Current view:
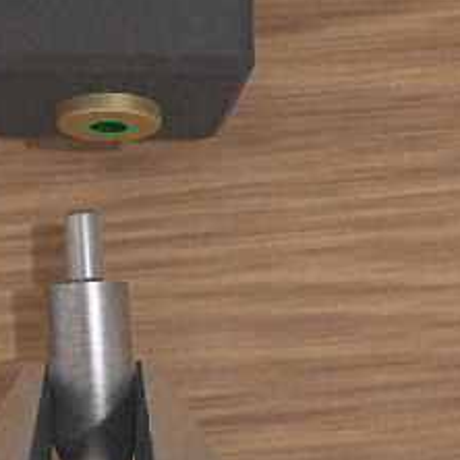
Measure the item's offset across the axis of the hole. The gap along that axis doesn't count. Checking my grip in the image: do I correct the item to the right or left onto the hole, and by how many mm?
Right, 3.9 mm
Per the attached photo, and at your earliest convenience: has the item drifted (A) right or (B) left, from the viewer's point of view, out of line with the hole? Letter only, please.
B
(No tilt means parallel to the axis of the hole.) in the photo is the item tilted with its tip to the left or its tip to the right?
left
